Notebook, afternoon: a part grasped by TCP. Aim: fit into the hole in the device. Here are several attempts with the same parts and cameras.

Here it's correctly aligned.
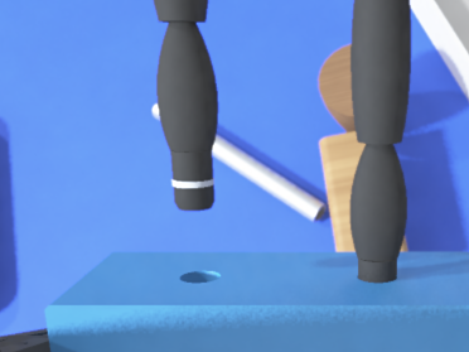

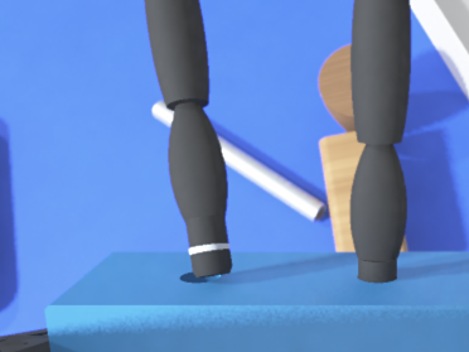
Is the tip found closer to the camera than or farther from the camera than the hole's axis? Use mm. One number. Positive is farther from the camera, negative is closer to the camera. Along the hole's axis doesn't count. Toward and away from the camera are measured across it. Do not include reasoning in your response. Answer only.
-2.8
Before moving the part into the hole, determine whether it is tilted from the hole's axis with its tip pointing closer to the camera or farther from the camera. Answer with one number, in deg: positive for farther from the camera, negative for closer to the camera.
-20
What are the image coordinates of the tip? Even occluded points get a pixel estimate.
(213, 275)

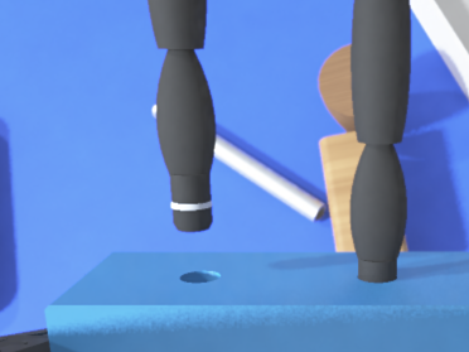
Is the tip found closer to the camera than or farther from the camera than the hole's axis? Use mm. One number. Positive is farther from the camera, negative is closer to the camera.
1.5
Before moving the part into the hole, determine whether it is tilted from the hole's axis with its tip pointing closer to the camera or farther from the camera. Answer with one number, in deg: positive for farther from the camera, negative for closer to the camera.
0
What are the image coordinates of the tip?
(193, 228)

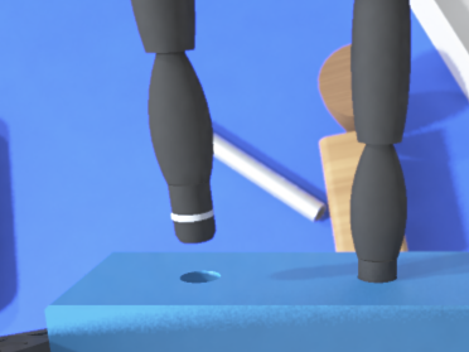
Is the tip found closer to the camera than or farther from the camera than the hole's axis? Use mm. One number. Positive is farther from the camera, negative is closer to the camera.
-3.6
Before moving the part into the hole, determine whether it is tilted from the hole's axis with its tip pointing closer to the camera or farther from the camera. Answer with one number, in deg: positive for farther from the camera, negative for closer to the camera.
3
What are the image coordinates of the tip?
(196, 238)

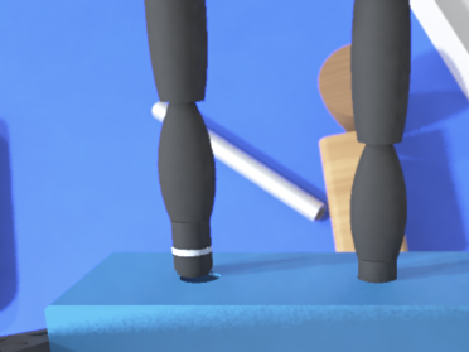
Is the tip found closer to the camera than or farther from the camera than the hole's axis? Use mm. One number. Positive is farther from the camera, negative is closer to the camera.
1.8
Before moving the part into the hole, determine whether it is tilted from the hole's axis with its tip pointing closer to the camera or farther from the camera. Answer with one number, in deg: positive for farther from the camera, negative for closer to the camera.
0
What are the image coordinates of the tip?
(194, 272)

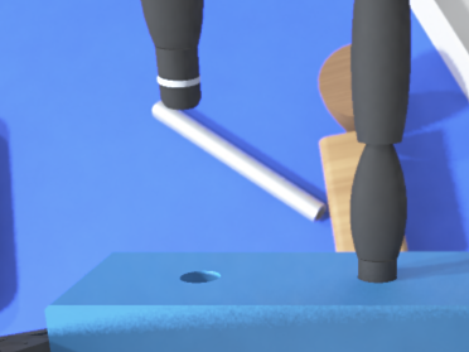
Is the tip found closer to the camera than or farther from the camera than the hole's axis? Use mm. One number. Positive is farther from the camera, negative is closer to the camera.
3.7
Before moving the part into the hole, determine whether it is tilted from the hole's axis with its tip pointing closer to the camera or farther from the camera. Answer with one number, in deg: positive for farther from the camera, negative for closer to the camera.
16
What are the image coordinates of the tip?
(181, 104)

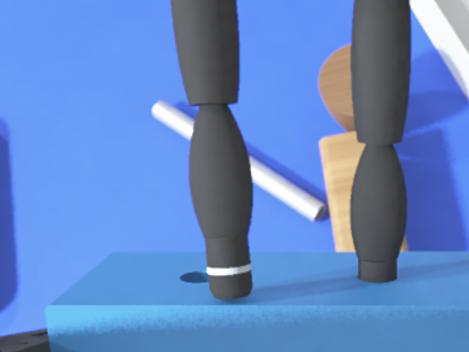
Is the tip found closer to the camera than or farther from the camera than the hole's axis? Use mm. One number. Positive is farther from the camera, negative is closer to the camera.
-10.7
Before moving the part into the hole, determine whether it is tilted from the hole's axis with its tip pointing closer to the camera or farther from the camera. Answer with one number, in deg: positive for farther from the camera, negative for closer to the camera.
-7
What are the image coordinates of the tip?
(232, 295)

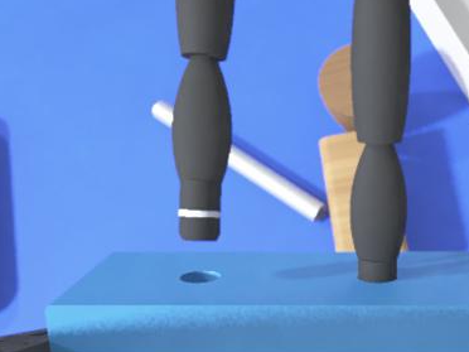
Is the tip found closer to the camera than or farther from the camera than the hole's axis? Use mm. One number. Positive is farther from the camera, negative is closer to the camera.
-3.7
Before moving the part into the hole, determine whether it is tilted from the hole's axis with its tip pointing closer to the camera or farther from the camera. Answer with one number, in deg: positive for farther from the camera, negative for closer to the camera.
-11
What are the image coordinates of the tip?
(199, 240)
